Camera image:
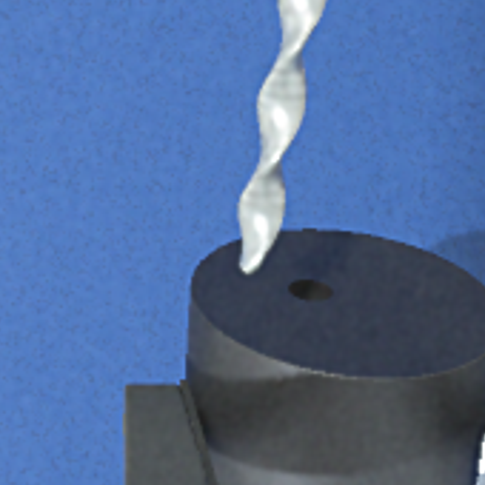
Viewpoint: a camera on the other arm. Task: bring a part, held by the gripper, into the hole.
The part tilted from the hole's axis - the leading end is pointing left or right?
left
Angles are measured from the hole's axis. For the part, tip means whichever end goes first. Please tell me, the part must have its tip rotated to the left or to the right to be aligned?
To the right.
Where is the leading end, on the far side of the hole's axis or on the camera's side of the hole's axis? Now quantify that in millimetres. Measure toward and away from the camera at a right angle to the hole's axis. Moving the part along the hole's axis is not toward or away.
camera's side, 15.8 mm
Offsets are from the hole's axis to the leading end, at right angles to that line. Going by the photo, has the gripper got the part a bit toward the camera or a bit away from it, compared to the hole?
A bit toward the camera, 15.8 mm.
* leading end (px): (250,262)
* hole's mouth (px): (310,290)
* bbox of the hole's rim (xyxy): [287, 279, 333, 301]
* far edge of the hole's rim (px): (310,279)
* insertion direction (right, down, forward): [0.01, 0.93, 0.37]
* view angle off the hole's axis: 62°
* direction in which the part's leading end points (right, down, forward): [-0.09, 0.92, 0.39]
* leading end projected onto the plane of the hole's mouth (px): (243,354)
